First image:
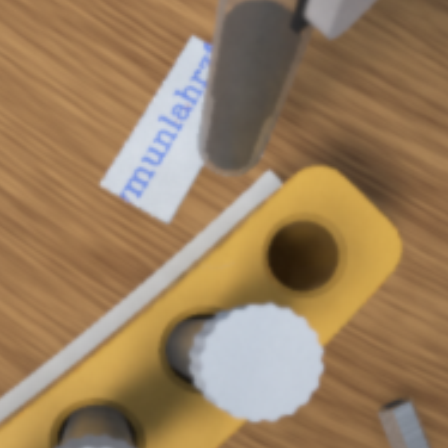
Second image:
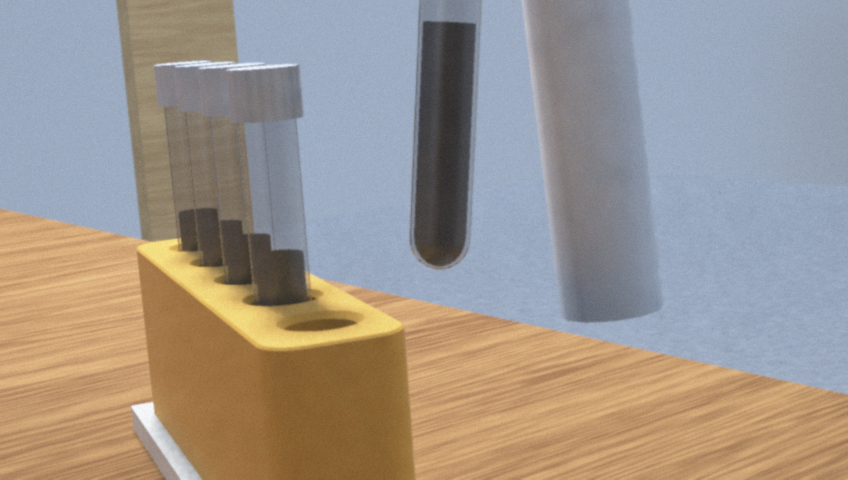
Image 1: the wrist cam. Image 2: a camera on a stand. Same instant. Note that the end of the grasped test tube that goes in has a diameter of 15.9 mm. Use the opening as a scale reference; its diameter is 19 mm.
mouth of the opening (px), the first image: x=305, y=255
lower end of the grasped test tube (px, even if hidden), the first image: x=227, y=153
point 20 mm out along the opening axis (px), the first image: x=329, y=246
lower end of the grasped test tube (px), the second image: x=438, y=268
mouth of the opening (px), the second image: x=320, y=320
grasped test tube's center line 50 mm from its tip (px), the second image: x=447, y=74
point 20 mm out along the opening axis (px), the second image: x=313, y=243
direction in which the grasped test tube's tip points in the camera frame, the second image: [-0.04, 0.99, 0.13]
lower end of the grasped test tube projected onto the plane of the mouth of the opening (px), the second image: x=440, y=303
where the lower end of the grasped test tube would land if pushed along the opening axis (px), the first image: x=221, y=162

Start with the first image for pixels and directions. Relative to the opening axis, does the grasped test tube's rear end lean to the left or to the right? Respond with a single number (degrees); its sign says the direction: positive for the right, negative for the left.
-4.4

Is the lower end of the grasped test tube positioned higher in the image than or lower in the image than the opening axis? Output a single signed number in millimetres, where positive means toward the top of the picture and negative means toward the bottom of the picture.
+24.8

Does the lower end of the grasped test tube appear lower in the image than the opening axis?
no

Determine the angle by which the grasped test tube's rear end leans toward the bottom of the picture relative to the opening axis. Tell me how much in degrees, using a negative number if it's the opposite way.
-5.1

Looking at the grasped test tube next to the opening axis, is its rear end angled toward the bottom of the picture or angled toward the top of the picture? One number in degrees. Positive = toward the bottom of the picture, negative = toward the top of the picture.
-5.1

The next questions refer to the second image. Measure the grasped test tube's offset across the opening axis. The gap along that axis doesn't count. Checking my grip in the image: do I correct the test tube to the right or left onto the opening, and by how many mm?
Left, 31.2 mm

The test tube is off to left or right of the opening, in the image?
Right
